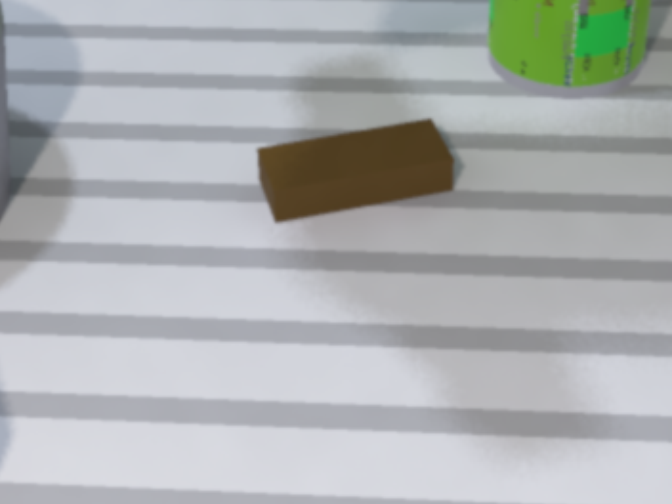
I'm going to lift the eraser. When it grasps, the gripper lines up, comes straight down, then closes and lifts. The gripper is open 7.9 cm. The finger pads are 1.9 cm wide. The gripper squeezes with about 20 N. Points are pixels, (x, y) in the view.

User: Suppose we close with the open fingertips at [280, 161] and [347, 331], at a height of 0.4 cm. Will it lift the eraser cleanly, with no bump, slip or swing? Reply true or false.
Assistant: true
